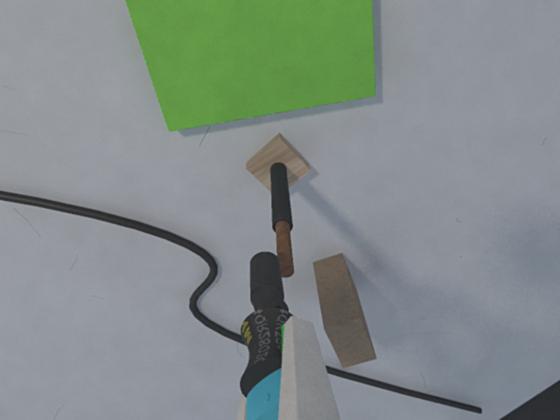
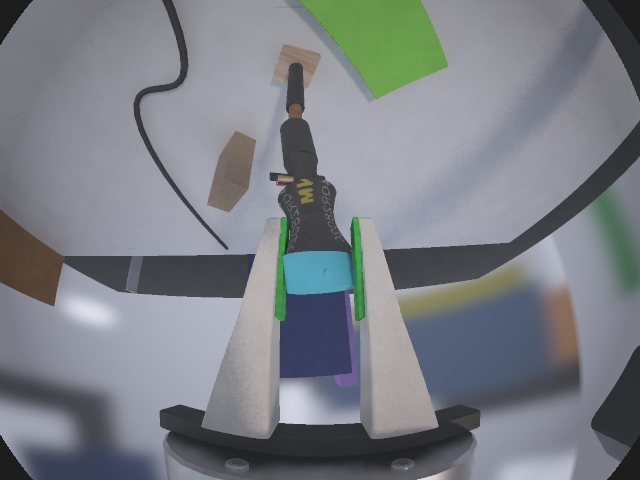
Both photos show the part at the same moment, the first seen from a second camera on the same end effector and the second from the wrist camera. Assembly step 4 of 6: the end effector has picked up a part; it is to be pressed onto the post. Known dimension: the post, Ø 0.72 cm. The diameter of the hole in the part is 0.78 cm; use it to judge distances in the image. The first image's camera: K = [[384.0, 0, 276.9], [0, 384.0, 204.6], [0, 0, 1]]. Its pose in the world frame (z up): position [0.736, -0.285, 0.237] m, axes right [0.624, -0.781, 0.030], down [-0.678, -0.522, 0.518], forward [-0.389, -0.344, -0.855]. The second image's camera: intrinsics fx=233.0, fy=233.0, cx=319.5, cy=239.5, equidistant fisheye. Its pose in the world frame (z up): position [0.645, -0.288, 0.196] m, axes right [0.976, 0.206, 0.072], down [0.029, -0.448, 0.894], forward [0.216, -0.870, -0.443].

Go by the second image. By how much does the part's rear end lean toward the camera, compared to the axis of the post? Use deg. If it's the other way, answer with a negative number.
1

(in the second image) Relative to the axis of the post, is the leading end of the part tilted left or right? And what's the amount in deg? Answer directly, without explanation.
left, 6 degrees

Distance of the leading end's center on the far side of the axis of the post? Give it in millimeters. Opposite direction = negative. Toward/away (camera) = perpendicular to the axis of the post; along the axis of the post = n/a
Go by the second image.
-10

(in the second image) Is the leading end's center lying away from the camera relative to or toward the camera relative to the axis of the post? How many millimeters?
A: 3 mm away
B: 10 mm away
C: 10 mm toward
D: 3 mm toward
C
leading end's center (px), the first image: x=264, y=263
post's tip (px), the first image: x=285, y=271
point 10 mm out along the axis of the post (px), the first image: x=287, y=287
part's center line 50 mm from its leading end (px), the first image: x=272, y=357
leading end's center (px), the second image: x=294, y=129
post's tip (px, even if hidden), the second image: x=295, y=145
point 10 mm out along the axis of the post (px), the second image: x=295, y=160
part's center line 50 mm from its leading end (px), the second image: x=312, y=228
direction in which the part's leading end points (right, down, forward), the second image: [-0.17, -0.88, 0.44]
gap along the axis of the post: 1 mm
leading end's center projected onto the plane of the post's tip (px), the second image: x=294, y=128
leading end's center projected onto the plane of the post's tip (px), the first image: x=264, y=262
